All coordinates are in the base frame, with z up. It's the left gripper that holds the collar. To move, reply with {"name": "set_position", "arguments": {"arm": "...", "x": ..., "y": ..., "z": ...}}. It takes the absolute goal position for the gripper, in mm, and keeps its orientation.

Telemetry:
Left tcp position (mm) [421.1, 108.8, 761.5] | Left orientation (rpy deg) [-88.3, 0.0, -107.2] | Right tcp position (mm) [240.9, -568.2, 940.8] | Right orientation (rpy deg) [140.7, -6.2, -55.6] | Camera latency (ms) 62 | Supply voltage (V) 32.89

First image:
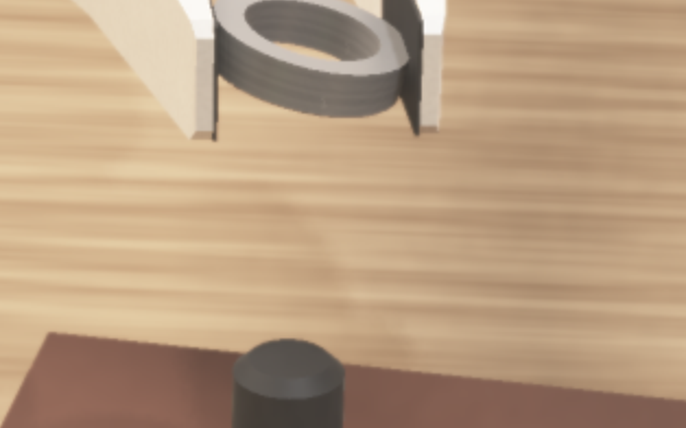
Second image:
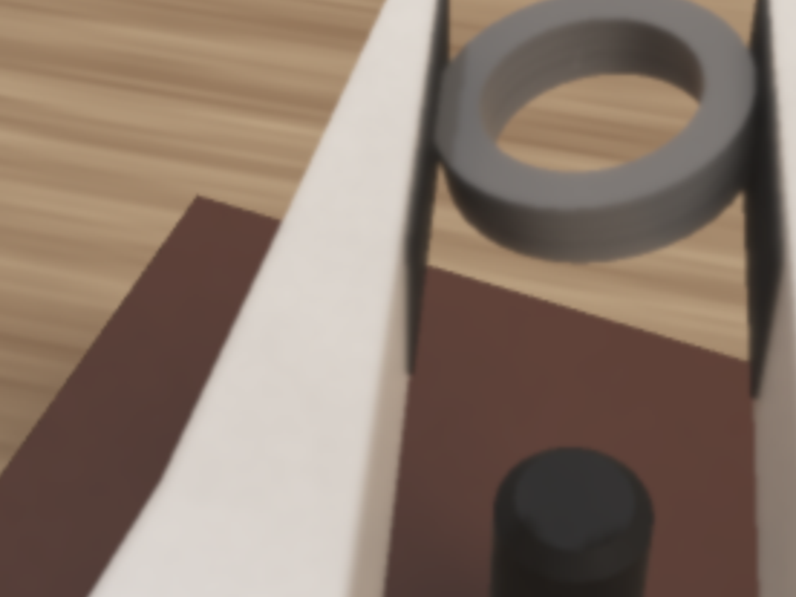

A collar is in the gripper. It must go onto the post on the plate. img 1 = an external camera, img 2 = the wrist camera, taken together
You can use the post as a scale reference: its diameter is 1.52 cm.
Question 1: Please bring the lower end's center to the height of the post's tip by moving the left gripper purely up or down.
{"name": "set_position", "arguments": {"arm": "left", "x": 421.1, "y": 108.8, "z": 718.6}}
